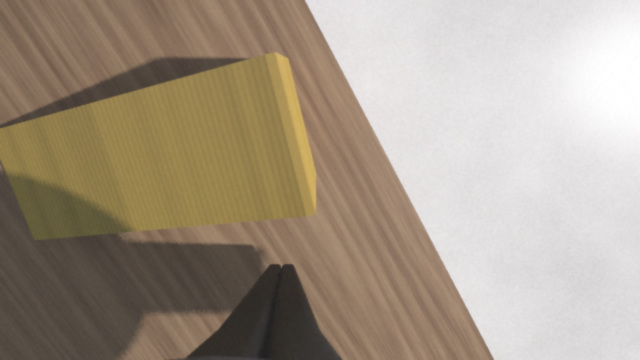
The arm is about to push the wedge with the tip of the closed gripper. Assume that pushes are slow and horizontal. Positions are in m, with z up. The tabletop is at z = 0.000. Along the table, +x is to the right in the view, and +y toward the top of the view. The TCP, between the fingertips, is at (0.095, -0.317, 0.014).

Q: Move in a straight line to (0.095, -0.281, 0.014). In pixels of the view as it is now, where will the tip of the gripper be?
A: (281, 152)

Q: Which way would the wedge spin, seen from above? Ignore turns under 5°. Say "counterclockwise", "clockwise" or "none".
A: counterclockwise

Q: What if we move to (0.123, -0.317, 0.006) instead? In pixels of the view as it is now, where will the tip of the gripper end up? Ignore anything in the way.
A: (378, 263)

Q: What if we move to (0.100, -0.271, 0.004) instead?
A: (299, 110)
